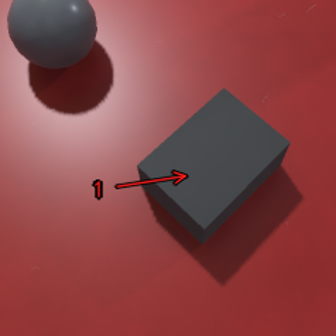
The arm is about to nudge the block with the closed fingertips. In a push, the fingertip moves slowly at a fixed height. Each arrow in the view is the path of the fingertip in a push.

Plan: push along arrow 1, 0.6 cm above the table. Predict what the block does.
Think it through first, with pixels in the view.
The push goes from (116, 186) to (185, 176).
In the view, it goes mostly right.
The center of mass is at (213, 164). Projected to the push's height, it's at (212, 172).
The push's line passes through the center of mass.
Pushing right, through the center of mass, slides it with almost no turn.
Answer: It slides along with almost no turn.
